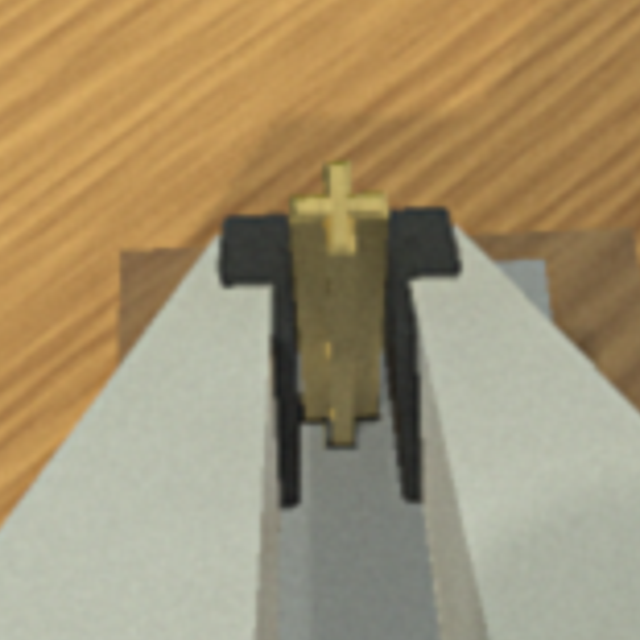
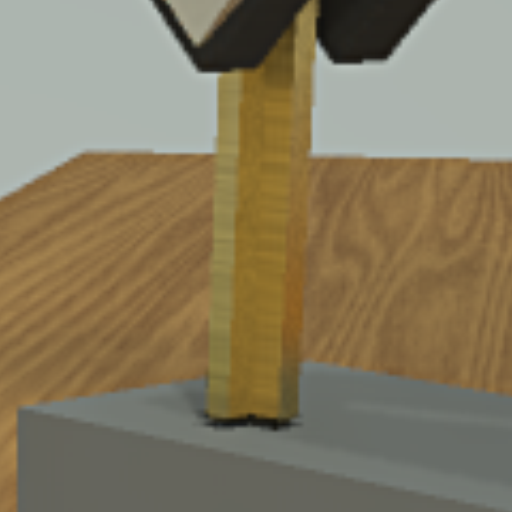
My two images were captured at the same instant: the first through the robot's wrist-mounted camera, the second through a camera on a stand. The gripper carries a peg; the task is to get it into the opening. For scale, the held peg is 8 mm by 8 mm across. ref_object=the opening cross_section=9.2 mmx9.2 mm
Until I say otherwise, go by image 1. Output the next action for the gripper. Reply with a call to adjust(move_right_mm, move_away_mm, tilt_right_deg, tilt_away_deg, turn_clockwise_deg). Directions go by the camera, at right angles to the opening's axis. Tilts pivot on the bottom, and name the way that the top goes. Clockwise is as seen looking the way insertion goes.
adjust(-0.2, 0.3, 0, 0, 0)
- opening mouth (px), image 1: [339, 405]
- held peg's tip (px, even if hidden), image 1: [341, 408]
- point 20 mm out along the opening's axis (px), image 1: [338, 350]
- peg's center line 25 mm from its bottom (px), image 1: [340, 337]
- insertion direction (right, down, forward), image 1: [0.02, 0.55, 0.84]
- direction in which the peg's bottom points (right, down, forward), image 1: [0.02, 0.55, 0.84]
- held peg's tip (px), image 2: [251, 417]
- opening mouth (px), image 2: [247, 418]
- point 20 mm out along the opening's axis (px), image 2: [257, 170]
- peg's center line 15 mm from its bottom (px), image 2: [259, 232]
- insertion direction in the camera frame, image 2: [0.00, 0.95, 0.32]
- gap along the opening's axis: 0.2 mm
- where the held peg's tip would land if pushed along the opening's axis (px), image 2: [251, 419]
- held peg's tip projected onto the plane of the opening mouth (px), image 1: [341, 408]

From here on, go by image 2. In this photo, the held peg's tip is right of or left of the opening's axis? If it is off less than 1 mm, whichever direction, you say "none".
none
